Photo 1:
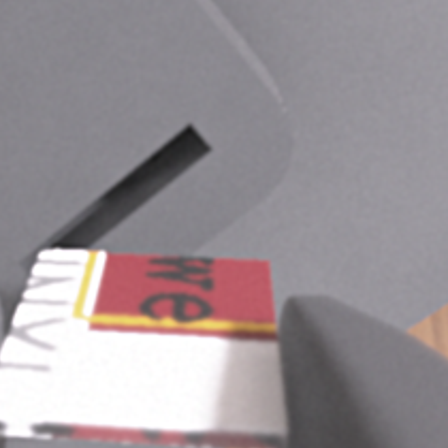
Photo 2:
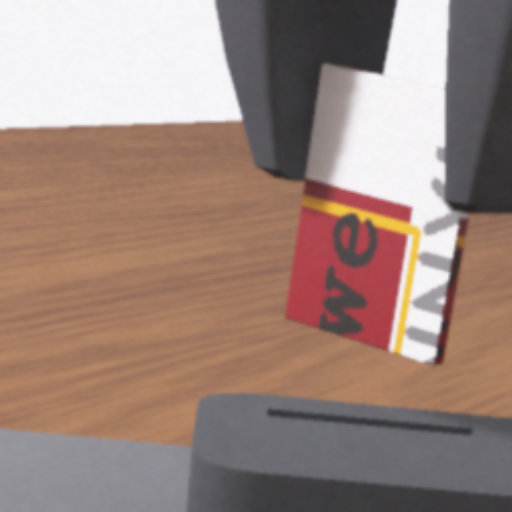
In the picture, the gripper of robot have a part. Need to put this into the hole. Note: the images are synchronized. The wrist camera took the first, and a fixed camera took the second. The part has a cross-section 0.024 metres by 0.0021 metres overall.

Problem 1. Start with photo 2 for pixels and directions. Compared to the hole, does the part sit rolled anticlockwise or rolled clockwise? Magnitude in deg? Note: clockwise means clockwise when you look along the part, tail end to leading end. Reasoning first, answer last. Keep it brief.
Across its leading end, its midline runs from [289, 317] to [438, 365]
Matched to the hole, that would run from [266, 326] to [455, 355]
So it's rolled about 41° clockwise
=> clockwise, 41°
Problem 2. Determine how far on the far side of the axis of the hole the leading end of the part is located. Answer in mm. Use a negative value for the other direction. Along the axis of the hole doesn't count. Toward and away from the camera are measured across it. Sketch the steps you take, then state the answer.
Photo 2: leading end at [361, 341], hole at [371, 422]
Photo 1: leading end at [153, 263], hole at [112, 208]
Let g be the gap along the axis, d the offset away from photo 2's camera, and s the offset to the right in photo 2
s ≈ -2.3 mm
In photo 2 it looks 10.0 mm out along the axis: 0.97 g + 0.22 d = 10.0
In photo 1 it looks 5.2 mm across the axis (right is positive): 0.69 d - 0.72 s = 5.2
Solving: g = 9.1 mm, d = 5.1 mm
=> 5.1
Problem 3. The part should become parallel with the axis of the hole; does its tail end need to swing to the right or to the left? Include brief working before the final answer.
Leading end at [361, 341]
30 mm back along its center line: [401, 97]
If it were straight, that would be at [388, 95]
The difference has a component of 12.7 px to the right
At about 8.31 px/mm, that's 12.7 / 8.31 = 1.5 mm
Its tail end leans asin(1.5 / 30) = 3° that way, so its leading end points to the left
=> left
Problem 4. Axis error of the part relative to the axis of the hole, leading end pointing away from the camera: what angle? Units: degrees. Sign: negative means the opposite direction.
1
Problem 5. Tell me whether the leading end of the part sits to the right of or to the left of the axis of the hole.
left
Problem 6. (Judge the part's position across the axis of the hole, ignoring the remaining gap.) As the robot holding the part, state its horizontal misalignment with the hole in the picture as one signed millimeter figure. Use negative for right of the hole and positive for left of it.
+2.3 mm
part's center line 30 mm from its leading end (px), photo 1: [131, 418]
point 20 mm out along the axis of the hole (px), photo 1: [102, 281]
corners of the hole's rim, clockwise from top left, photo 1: [17, 263], [190, 122], [213, 149], [40, 286]
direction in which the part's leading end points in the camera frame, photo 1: [0.14, -0.46, 0.88]
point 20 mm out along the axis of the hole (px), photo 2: [389, 261]
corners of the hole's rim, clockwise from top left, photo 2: [267, 408], [471, 428], [475, 435], [267, 415]
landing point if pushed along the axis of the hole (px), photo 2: [354, 411]
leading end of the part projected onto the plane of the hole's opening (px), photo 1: [154, 231]
